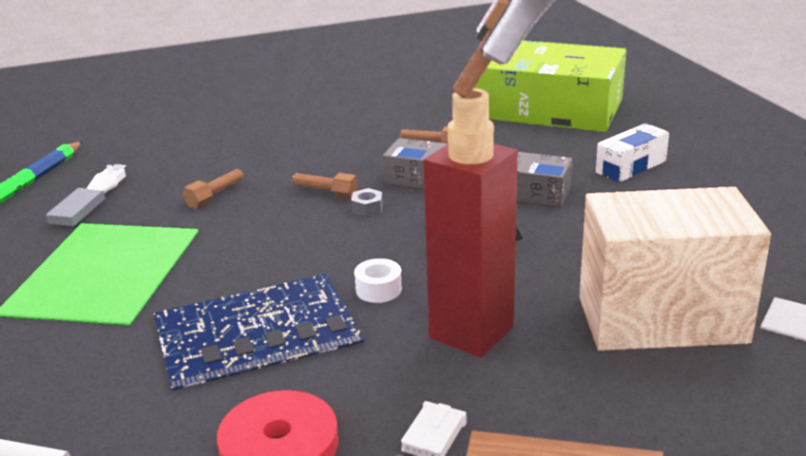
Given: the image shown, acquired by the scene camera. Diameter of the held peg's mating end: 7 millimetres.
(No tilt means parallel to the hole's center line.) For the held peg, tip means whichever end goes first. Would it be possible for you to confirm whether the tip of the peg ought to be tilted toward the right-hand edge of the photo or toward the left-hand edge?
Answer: It ought to be tilted toward the right-hand edge.
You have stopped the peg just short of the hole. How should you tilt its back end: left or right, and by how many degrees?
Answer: Left, 32°
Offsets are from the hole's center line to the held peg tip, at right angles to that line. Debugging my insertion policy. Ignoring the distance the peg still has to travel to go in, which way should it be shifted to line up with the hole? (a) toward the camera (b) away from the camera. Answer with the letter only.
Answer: b
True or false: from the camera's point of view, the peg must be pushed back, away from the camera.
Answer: True
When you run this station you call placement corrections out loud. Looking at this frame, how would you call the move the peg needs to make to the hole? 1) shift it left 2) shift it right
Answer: 2
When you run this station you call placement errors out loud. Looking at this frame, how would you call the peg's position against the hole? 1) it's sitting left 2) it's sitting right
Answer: 1
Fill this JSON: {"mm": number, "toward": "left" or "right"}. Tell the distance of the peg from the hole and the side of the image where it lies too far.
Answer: {"mm": 4.1, "toward": "left"}
